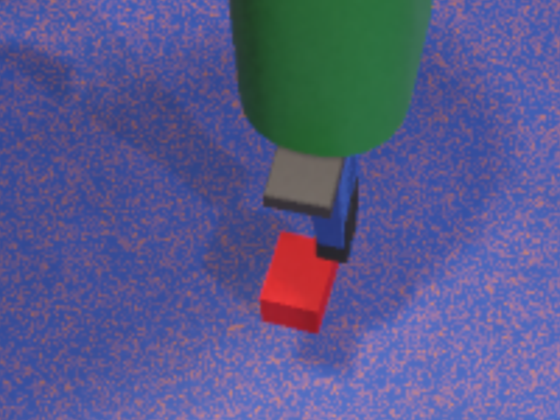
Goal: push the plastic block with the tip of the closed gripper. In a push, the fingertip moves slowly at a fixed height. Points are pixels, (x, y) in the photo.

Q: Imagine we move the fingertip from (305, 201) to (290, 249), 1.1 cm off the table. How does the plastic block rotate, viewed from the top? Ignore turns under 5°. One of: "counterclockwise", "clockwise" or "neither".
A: counterclockwise
